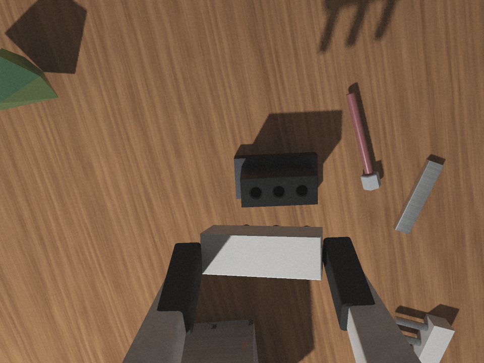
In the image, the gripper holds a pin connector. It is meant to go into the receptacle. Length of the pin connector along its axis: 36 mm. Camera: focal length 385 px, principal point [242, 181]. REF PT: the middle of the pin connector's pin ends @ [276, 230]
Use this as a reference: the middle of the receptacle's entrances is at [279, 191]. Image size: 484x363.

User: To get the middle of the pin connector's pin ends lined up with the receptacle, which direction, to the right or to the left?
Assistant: Right
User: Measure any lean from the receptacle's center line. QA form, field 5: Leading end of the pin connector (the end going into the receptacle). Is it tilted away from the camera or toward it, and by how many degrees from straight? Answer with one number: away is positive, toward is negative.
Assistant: 12°
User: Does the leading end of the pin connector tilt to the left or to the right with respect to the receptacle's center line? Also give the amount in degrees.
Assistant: 10 deg right
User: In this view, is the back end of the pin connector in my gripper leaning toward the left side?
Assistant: Yes
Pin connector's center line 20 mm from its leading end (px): [267, 243]
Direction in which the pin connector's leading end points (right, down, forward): [0.23, -0.09, 0.97]
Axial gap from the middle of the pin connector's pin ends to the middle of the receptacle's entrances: 50.8 mm
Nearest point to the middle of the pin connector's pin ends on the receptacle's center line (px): [287, 230]
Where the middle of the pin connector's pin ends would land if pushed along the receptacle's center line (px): [270, 192]
